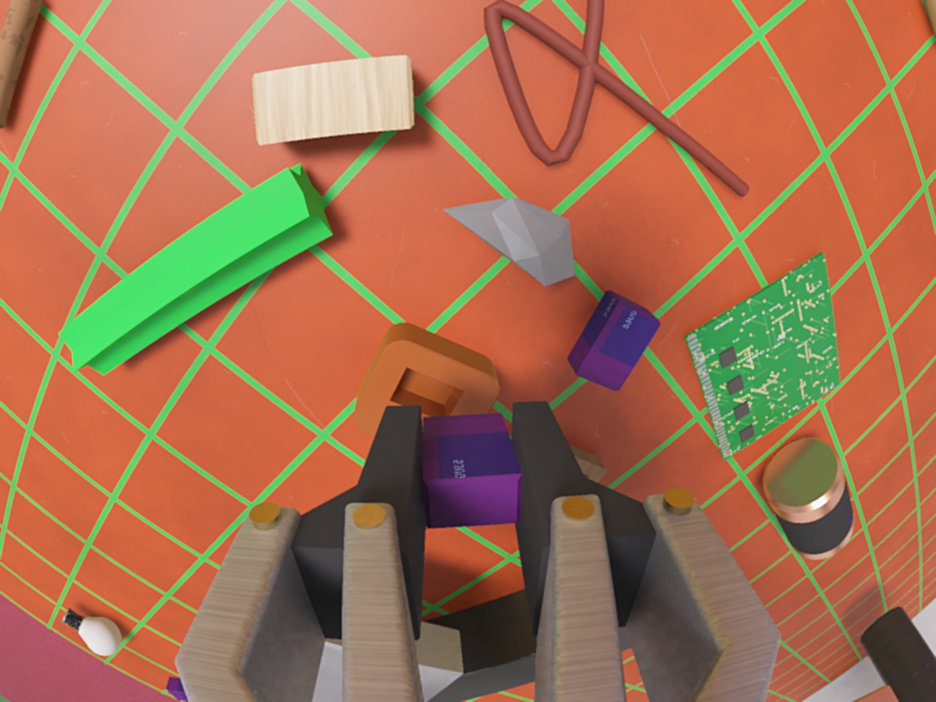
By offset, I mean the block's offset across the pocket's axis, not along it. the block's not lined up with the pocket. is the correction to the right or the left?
to the left
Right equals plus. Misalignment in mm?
8.3 mm
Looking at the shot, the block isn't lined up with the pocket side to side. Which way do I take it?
Left
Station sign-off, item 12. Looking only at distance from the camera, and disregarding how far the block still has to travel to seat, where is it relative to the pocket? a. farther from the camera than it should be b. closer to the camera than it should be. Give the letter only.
b
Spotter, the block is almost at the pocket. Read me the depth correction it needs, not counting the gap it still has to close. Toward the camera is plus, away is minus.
-10.6 mm
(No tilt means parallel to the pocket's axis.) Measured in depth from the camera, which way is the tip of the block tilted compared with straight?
Away from the camera
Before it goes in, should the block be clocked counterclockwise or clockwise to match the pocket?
clockwise
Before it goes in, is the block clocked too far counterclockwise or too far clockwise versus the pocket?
counterclockwise
